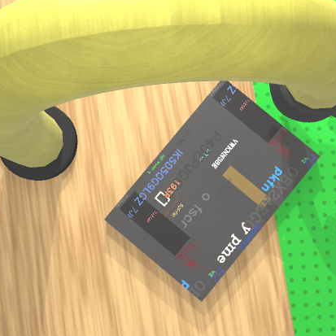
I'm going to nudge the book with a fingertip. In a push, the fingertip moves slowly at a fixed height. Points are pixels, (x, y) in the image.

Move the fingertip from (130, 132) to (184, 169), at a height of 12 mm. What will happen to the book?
It slides along with almost no turn.
